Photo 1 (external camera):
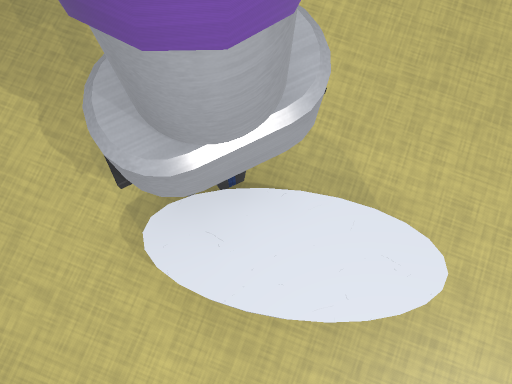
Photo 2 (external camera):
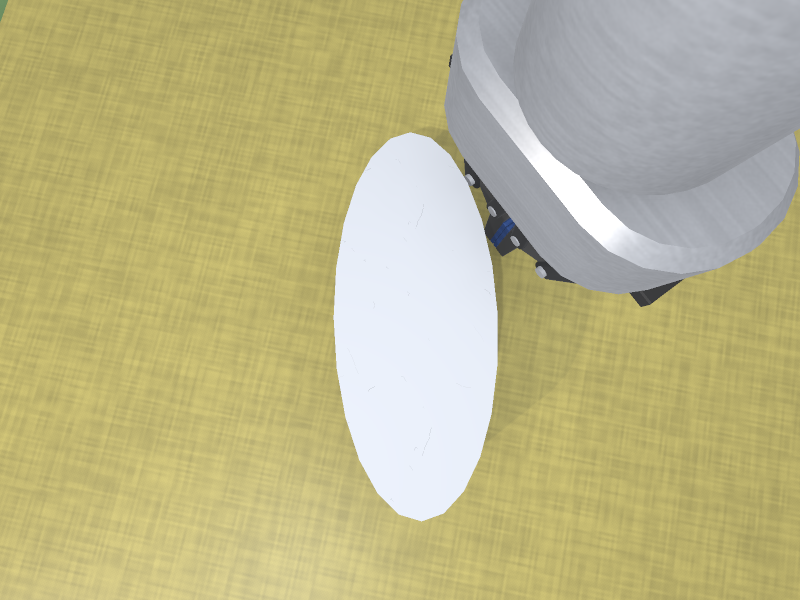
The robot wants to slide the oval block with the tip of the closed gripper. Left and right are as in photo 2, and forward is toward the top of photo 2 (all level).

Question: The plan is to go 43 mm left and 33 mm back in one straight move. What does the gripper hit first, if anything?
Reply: The oval block
